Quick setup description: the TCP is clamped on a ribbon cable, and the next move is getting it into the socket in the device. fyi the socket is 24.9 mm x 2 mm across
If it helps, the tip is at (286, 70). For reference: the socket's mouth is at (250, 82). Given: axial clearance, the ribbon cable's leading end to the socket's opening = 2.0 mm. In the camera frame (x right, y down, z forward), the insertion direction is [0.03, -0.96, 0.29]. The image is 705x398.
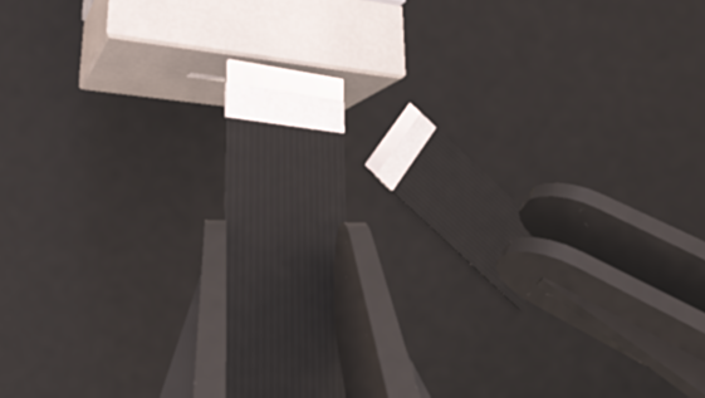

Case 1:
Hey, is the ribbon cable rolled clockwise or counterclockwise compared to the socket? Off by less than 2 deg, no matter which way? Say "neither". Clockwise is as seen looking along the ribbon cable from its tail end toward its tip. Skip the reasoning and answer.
clockwise
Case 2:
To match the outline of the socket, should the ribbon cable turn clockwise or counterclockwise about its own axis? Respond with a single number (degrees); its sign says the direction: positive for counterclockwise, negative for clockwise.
+8
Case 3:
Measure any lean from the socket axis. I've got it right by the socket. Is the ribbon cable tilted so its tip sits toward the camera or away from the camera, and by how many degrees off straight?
Tip toward the camera, 2°
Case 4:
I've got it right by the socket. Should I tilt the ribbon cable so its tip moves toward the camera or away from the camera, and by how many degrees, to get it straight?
Tip away from the camera, 2°
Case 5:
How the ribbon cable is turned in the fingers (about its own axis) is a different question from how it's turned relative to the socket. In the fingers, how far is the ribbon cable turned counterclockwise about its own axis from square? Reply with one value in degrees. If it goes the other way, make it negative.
-26
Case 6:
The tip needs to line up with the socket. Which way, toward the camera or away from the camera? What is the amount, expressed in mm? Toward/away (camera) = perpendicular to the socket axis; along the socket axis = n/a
away, 13 mm
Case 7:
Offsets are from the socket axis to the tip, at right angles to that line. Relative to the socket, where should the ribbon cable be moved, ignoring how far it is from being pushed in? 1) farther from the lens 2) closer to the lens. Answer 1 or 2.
1
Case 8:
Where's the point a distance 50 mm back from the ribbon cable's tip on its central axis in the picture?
(288, 369)
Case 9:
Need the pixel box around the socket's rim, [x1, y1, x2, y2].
[187, 73, 311, 91]
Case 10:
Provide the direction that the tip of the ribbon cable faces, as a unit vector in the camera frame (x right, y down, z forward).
[0.02, -0.96, 0.27]
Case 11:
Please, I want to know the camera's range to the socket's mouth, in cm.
14.8 cm
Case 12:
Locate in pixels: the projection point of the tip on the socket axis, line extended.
(250, 92)
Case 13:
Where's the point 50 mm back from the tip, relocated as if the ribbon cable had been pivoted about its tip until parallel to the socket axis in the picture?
(286, 370)
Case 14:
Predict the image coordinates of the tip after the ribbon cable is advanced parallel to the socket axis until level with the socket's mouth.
(286, 59)
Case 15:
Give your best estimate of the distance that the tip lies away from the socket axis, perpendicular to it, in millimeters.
15 mm
